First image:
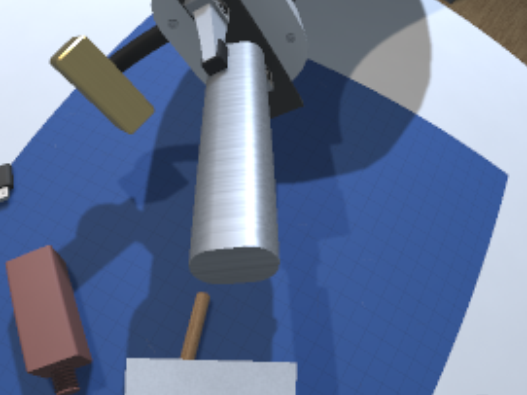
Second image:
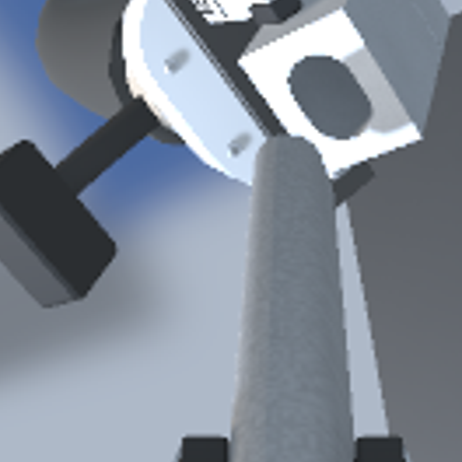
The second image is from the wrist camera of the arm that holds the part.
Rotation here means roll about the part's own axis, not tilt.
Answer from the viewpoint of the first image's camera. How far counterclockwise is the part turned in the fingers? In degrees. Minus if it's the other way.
-19
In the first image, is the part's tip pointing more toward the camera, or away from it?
toward
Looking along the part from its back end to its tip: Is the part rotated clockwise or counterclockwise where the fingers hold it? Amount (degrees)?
counterclockwise, 19°
